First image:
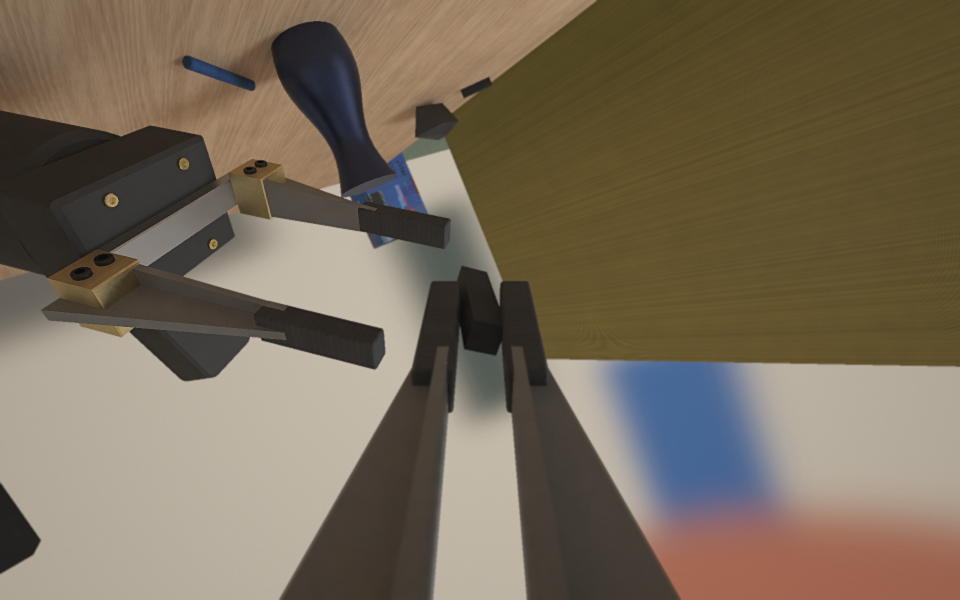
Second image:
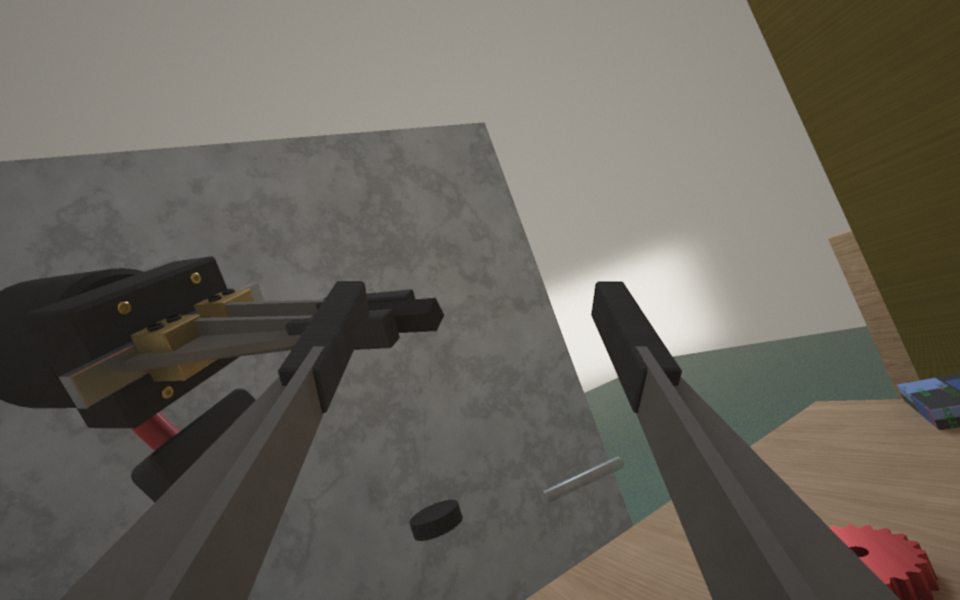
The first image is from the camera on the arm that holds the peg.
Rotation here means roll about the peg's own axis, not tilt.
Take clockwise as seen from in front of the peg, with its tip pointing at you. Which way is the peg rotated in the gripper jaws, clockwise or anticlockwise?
anticlockwise

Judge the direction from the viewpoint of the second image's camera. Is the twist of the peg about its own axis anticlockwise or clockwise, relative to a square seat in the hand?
anticlockwise
